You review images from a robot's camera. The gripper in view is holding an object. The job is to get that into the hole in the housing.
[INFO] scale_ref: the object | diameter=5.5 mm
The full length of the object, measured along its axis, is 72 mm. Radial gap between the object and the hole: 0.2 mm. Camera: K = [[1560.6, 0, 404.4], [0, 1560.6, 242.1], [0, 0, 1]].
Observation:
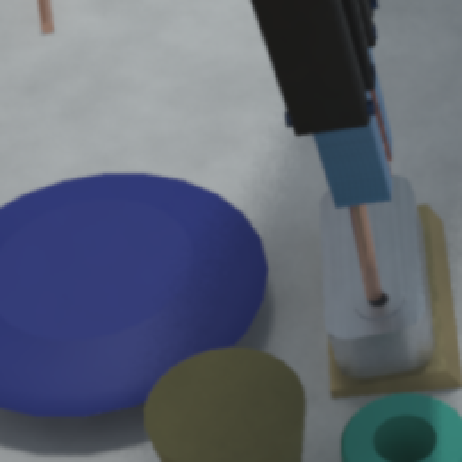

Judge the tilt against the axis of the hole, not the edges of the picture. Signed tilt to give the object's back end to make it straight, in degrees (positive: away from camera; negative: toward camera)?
+5.2°
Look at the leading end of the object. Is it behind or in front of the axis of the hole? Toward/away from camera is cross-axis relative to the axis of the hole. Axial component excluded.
behind
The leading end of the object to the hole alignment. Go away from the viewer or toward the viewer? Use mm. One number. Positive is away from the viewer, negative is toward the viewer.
-3
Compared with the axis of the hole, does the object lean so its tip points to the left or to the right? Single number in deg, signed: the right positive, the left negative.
-3.6
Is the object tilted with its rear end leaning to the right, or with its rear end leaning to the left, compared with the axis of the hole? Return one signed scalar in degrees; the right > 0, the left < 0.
3.6
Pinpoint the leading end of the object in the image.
(373, 294)
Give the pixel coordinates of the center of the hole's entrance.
(378, 299)
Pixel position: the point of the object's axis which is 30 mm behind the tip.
(362, 230)
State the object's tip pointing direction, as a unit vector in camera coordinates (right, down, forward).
[0.10, 0.67, 0.74]
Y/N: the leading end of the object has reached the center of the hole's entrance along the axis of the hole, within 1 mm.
yes
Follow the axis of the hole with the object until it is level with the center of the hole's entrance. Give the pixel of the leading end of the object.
(373, 295)
